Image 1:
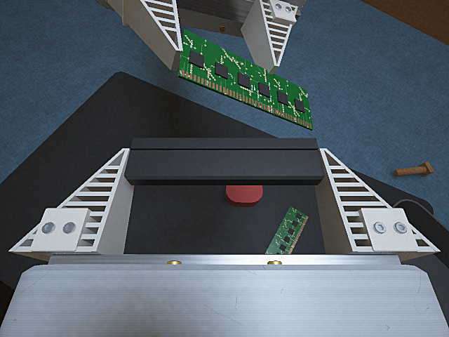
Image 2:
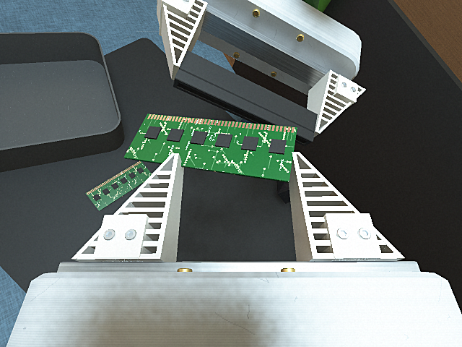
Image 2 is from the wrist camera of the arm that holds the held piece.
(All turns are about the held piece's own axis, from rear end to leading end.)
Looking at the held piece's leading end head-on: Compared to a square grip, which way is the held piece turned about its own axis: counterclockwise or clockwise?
clockwise

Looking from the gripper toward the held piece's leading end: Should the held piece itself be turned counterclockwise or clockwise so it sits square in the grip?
clockwise

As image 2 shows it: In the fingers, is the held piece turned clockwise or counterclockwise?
counterclockwise

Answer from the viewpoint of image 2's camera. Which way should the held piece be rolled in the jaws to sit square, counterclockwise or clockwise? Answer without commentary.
clockwise
